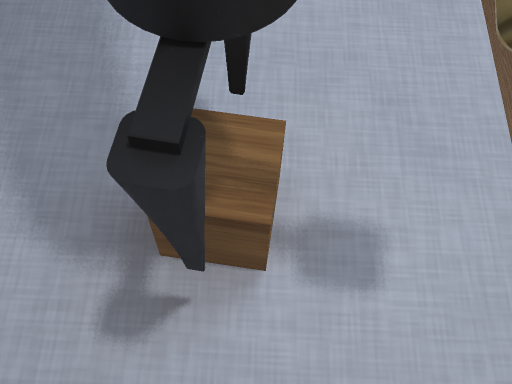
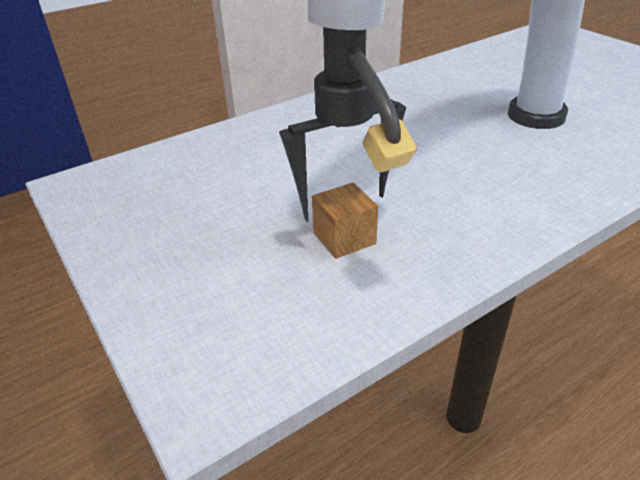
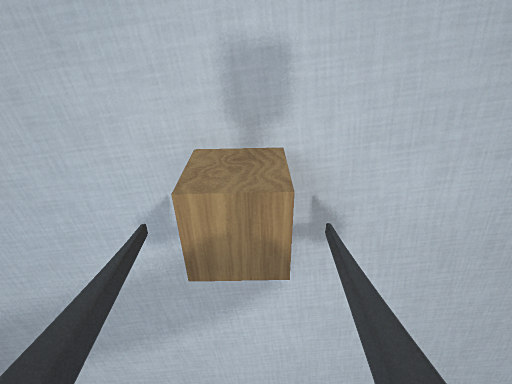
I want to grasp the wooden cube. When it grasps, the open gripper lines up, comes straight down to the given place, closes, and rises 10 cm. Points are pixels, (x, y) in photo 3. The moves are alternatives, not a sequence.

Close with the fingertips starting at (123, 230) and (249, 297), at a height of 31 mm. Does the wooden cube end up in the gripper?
No

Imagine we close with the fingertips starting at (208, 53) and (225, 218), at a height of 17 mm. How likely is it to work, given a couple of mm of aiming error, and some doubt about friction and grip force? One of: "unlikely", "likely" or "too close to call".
unlikely

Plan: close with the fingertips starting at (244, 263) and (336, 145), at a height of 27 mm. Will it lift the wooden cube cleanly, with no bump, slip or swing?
No

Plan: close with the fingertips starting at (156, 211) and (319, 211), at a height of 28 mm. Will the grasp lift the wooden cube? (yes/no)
yes

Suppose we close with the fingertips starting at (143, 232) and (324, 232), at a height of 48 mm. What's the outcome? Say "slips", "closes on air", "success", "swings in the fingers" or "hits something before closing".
success

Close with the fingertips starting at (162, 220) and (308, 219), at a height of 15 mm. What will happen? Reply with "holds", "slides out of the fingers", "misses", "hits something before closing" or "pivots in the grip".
holds

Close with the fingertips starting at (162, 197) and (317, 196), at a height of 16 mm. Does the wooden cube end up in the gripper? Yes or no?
Yes

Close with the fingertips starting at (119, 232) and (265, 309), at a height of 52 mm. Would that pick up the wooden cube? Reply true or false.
false

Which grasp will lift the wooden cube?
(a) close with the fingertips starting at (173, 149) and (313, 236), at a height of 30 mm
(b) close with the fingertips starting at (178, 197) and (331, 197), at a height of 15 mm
(b)

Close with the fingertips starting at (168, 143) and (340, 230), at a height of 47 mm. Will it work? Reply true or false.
false
